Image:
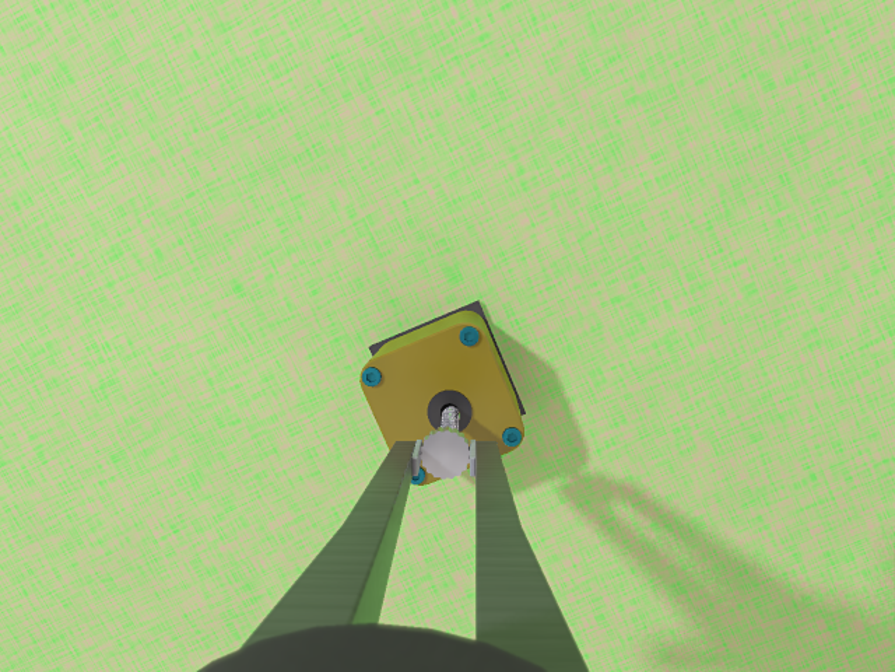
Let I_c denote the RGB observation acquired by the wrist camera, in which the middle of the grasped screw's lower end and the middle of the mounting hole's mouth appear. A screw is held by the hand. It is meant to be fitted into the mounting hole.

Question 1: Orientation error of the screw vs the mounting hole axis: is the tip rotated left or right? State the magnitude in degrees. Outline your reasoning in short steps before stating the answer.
Tip at [451, 414]
30 mm back along its center line: [447, 440]
If it were straight, that would be at [447, 440]
The difference has a component of 0.0 px right
At about 3.28 px/mm, that's 0.0 / 3.28 = 0.0 mm
Its rear end leans asin(0.0 / 30) = 0° that way
=> 0°
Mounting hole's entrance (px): [449, 412]
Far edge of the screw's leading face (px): [450, 422]
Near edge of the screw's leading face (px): [452, 406]
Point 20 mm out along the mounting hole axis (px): [447, 428]
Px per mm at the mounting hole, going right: 2.8
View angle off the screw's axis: 15°
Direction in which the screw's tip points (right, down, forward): [0.04, -0.14, 0.99]
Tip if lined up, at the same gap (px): [449, 414]
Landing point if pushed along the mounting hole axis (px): [451, 412]
